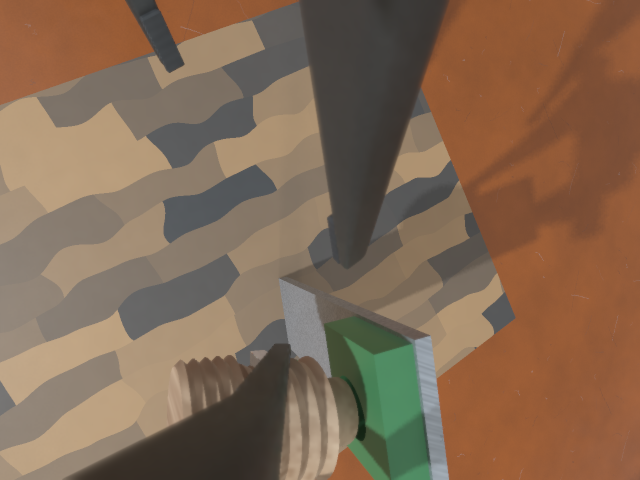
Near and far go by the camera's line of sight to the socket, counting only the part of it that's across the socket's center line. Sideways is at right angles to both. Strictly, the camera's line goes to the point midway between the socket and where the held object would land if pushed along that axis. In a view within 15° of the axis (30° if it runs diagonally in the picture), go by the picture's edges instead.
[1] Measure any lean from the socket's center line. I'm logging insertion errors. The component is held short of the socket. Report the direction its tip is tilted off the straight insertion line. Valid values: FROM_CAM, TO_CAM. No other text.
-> FROM_CAM

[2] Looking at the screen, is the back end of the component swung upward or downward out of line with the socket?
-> upward

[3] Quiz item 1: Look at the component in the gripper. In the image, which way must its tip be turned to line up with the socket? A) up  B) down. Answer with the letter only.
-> A

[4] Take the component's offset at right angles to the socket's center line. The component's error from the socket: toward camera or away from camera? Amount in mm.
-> Toward camera, 6 mm.

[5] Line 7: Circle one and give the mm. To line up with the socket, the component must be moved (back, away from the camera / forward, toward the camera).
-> Back, away from the camera, 6 mm
